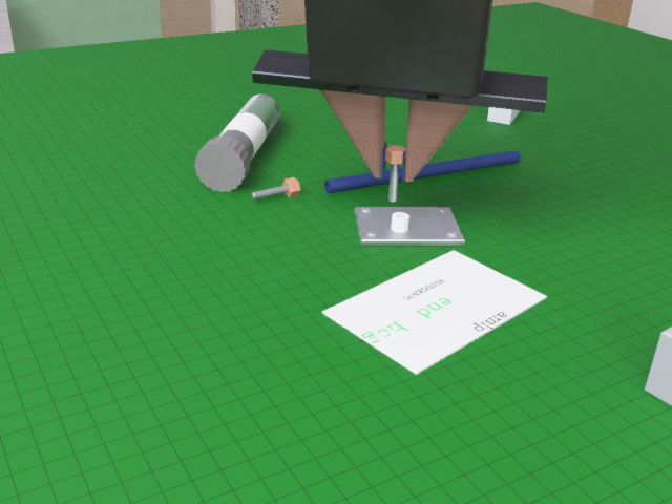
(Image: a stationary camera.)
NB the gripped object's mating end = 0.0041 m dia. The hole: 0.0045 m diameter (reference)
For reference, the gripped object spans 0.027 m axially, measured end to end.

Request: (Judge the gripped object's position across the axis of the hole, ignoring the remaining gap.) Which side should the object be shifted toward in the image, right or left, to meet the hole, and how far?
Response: Right, 4.7 mm
